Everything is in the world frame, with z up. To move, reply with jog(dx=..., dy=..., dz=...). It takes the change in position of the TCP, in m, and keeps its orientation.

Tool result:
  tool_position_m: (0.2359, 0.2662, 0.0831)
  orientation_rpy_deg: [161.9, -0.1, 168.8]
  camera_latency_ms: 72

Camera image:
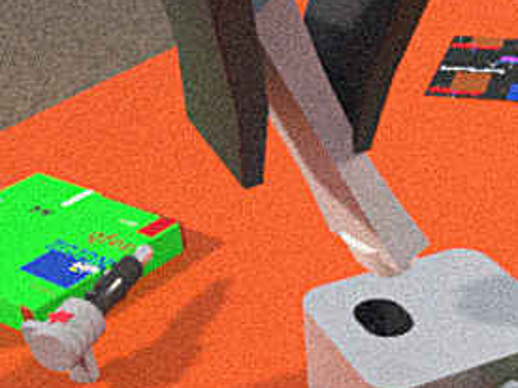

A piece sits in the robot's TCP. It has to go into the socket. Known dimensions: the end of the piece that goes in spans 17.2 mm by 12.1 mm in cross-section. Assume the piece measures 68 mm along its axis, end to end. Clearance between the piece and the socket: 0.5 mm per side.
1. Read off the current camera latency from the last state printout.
72 ms

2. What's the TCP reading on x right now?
0.2359 m
